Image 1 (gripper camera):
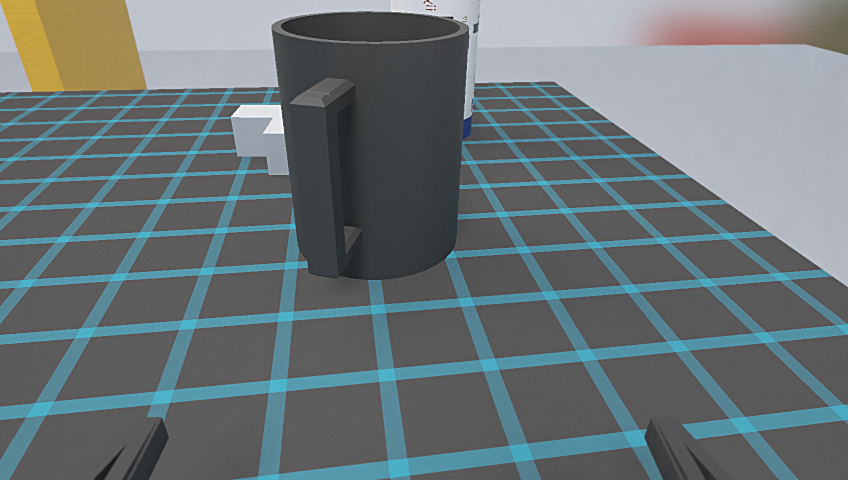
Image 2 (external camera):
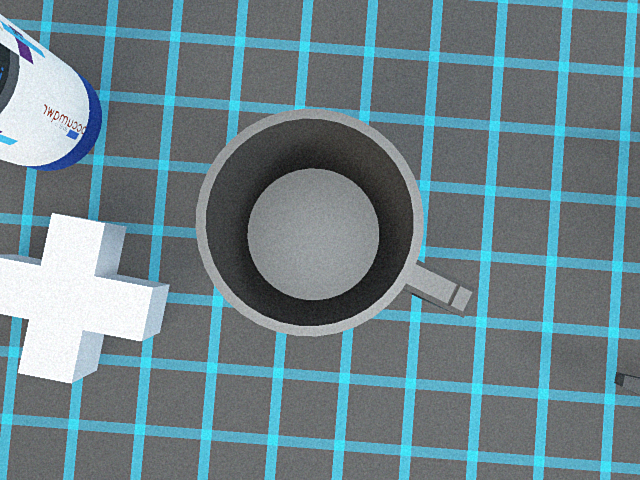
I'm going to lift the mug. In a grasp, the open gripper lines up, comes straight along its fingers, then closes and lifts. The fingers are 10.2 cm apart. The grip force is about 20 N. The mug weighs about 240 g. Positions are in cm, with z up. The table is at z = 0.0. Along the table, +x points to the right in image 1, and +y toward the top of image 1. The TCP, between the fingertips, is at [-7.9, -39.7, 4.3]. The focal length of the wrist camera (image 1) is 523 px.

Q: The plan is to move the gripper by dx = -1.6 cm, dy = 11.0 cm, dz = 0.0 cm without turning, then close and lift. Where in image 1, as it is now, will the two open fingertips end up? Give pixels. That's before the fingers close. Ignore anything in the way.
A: [243, 196] and [504, 199]

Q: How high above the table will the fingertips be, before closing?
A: 4.2 cm

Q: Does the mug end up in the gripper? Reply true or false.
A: true

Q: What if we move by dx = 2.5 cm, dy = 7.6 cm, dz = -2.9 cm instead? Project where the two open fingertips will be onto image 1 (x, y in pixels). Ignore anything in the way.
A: [342, 309] and [620, 311]

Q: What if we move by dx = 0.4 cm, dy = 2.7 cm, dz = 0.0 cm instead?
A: [226, 340] and [624, 342]

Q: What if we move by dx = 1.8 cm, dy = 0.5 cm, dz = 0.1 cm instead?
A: [258, 407] and [720, 407]

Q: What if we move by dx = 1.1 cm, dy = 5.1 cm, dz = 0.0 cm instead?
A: [278, 285] and [622, 287]

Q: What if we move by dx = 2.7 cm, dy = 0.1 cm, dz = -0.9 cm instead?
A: [300, 452] and [754, 451]

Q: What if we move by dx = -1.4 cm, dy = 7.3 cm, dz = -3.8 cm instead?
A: [236, 333] and [513, 334]
